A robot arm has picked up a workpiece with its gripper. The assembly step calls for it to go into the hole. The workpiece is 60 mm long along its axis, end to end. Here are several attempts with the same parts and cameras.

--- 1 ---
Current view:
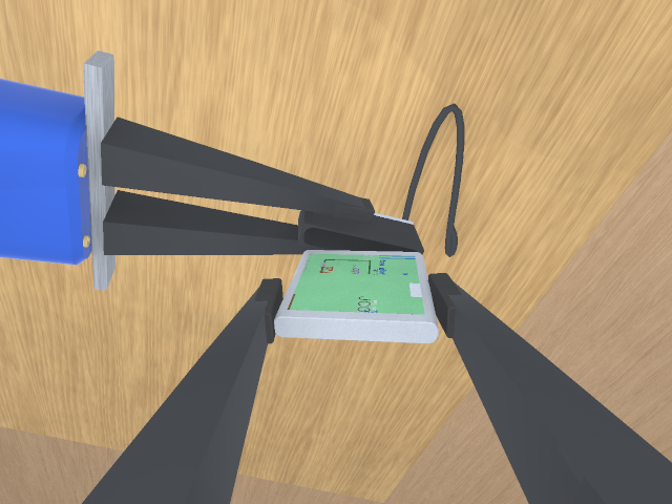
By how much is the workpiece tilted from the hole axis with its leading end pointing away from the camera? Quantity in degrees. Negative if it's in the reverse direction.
15
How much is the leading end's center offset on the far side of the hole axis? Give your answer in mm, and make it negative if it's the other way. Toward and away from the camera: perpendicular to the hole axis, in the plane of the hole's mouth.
2
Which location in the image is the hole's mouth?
(362, 247)
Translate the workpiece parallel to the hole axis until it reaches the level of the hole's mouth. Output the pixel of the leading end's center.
(360, 251)
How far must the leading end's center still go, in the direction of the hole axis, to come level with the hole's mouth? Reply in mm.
6 mm

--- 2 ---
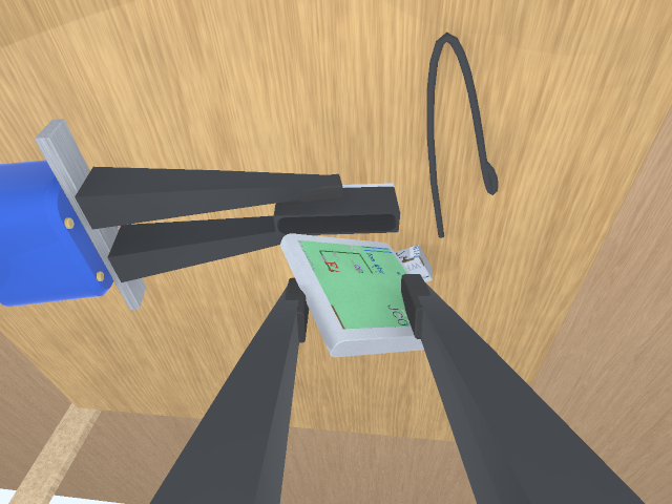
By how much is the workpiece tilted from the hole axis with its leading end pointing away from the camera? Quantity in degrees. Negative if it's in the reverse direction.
-2
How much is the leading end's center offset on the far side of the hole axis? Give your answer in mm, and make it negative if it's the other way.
0
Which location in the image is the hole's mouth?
(337, 224)
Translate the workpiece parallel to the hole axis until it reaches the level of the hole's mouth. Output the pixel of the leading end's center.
(337, 223)
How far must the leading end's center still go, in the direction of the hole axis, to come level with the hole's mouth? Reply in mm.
17 mm

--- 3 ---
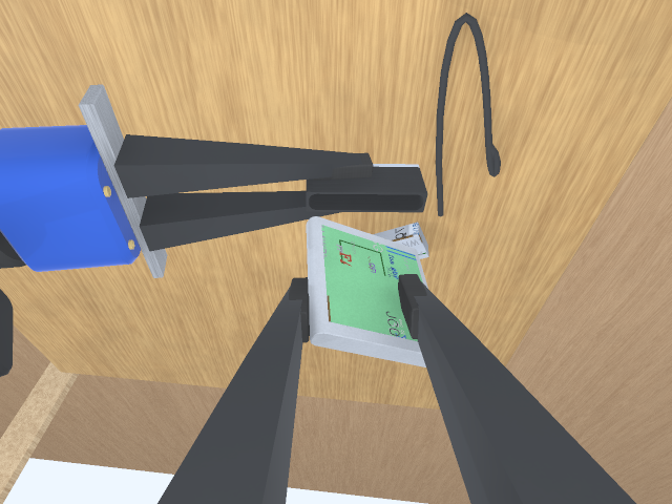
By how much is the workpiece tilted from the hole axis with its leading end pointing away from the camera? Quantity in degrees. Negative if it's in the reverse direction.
-1
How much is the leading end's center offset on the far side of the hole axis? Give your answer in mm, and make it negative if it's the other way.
-1
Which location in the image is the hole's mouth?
(366, 202)
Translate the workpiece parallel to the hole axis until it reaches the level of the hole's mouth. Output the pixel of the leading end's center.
(359, 201)
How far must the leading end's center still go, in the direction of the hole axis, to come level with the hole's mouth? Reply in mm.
28 mm

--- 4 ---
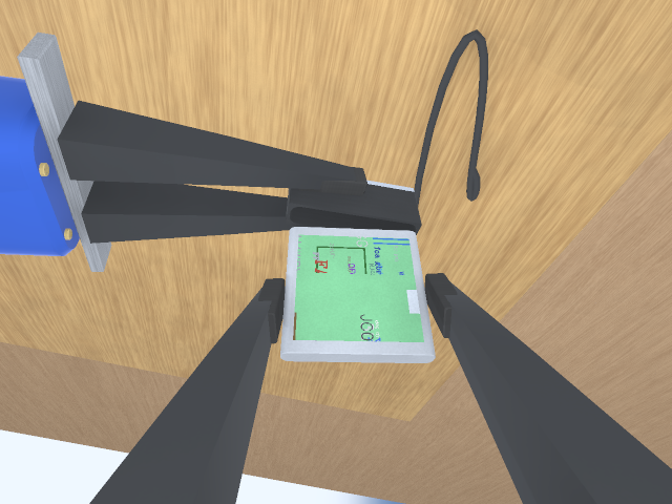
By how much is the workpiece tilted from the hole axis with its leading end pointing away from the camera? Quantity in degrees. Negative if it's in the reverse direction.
-6
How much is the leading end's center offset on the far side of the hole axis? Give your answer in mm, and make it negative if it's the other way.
3
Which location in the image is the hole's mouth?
(354, 223)
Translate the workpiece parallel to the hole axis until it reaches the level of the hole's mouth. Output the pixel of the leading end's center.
(352, 228)
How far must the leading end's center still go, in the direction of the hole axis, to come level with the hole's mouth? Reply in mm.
4 mm

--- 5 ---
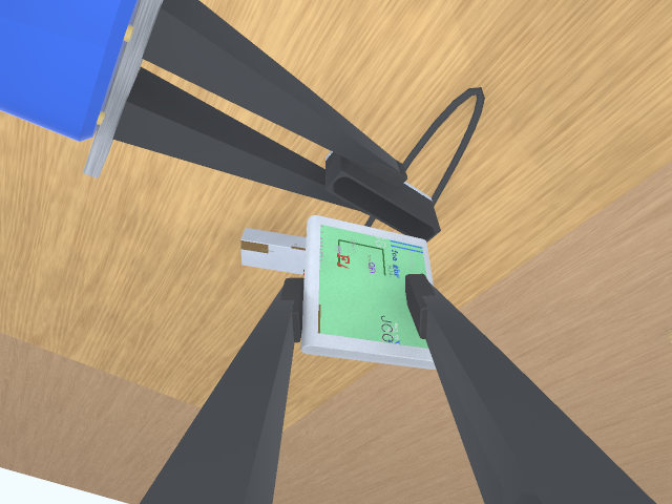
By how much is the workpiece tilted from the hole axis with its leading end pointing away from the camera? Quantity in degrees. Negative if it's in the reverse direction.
-10
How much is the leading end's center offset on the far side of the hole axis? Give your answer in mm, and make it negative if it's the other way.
0
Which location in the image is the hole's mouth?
(386, 211)
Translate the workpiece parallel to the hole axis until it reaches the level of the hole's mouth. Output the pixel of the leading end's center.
(366, 214)
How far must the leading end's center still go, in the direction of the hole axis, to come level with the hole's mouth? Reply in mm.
13 mm

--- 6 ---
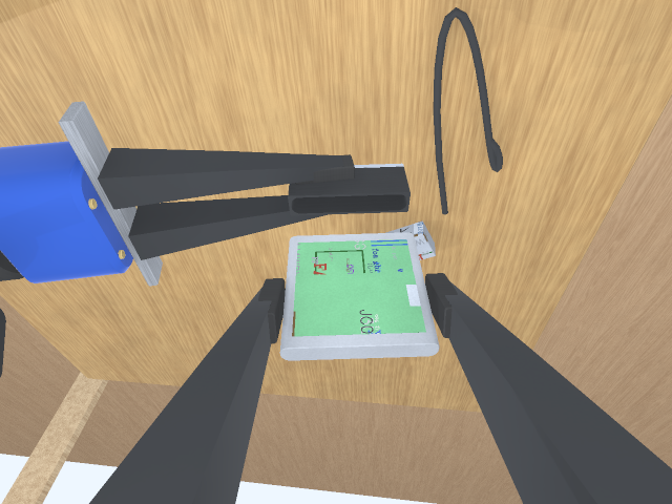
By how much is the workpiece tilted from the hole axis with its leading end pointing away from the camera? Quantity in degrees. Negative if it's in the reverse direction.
0
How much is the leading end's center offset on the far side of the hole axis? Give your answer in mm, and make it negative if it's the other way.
0
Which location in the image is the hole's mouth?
(349, 204)
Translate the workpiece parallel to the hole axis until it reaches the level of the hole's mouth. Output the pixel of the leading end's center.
(349, 204)
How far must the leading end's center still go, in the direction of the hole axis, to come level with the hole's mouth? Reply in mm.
28 mm

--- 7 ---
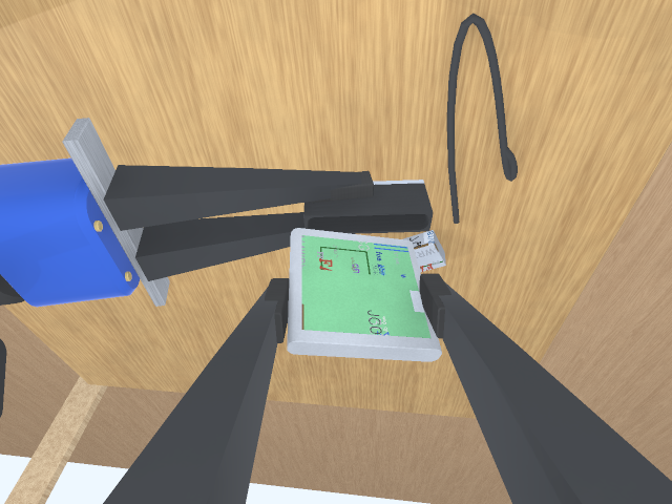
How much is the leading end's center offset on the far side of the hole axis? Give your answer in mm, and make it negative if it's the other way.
-1
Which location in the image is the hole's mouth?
(368, 223)
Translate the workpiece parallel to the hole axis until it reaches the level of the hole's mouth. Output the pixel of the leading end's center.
(351, 223)
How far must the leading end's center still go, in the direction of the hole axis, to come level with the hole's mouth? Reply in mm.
12 mm

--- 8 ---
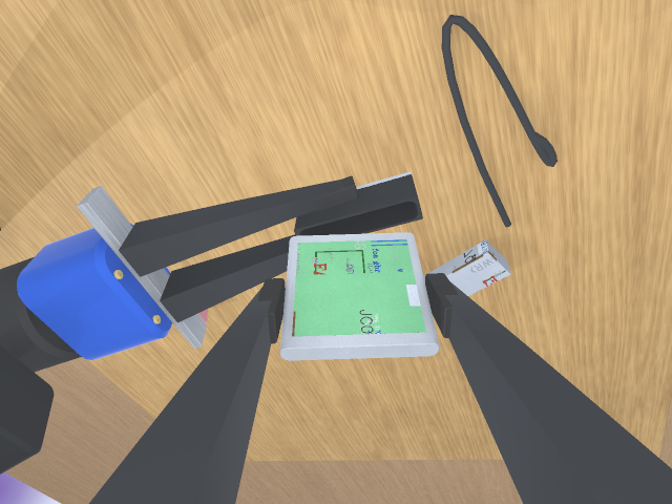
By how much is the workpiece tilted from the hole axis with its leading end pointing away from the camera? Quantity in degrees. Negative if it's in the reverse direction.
-9
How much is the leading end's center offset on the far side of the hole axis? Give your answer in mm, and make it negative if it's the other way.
2
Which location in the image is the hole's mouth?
(357, 224)
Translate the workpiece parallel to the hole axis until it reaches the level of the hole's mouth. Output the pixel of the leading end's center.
(351, 227)
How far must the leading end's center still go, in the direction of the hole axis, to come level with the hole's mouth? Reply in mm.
11 mm
